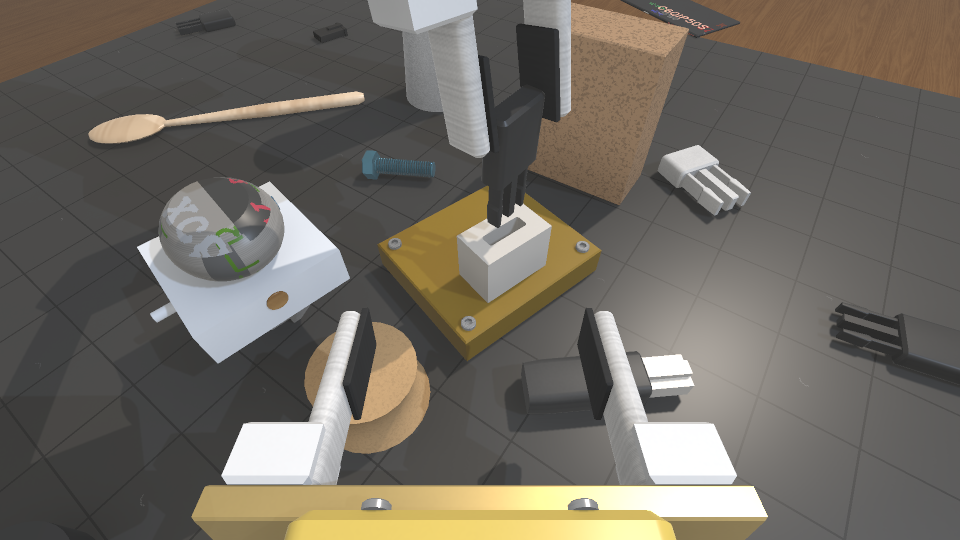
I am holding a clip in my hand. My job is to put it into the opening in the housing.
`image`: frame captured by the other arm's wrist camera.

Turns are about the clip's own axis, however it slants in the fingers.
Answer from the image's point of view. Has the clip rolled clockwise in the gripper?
No

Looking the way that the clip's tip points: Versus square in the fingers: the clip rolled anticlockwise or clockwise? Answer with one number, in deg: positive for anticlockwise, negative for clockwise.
13.5

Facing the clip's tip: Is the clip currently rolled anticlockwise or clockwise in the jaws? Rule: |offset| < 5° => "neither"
Clockwise
